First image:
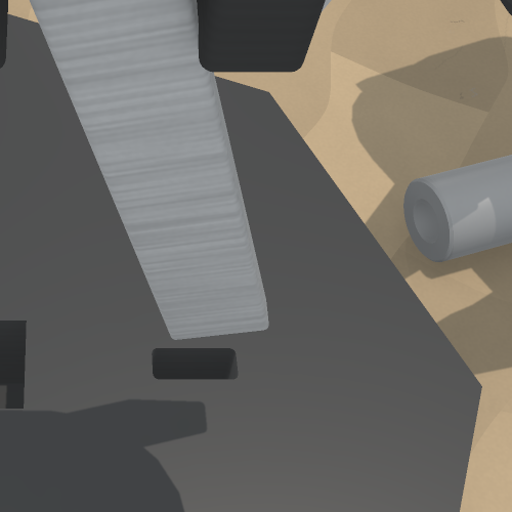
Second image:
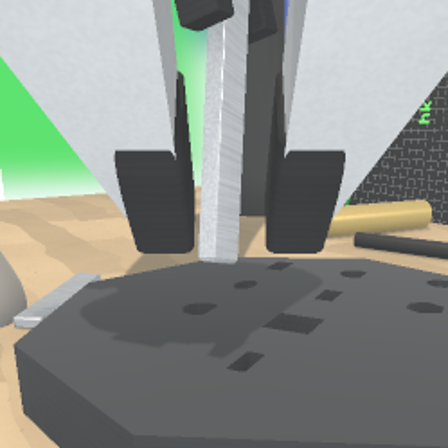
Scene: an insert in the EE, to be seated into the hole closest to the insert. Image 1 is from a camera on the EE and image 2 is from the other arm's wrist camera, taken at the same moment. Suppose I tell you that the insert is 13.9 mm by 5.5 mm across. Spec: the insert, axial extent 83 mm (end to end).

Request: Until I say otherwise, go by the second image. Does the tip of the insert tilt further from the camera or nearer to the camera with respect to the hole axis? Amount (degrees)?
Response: Nearer, 16 degrees
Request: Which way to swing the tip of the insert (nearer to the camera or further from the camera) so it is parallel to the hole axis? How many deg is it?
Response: Further, 16 degrees
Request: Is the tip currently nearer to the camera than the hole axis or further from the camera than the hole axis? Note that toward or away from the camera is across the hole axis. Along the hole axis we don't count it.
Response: Further
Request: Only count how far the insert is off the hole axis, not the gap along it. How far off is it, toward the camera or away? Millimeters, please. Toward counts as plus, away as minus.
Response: -4 mm
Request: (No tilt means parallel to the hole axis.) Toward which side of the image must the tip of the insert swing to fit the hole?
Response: Right
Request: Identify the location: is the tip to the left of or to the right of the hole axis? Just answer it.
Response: Left
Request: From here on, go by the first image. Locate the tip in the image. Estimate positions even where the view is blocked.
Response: (219,320)
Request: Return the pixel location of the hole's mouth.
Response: (194,363)
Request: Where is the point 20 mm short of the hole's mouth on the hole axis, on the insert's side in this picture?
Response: (208,299)
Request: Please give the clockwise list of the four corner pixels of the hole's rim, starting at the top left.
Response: (151,348), (235,348), (238,379), (153,379)
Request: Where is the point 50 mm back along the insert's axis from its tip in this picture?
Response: (151,109)
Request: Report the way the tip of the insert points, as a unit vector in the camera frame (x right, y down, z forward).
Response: [0.23, 0.54, 0.81]
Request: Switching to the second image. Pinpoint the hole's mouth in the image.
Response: (246,361)
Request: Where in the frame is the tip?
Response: (218,262)
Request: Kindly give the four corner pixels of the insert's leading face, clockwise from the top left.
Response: (201,261), (213,261), (234,263), (223,263)
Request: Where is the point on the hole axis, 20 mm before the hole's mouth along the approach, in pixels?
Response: (246,294)
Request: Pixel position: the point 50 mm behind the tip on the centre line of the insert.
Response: (226,80)
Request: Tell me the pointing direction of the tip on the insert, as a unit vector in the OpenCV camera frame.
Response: [-0.04, 1.00, 0.05]
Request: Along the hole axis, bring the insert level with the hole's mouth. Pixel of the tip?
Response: (220,356)
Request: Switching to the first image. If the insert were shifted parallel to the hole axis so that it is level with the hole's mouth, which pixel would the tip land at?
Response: (197,410)
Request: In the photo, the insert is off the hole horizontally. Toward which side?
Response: The right side
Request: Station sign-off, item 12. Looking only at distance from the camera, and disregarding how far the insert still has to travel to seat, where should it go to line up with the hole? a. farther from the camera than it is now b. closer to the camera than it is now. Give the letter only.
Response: a
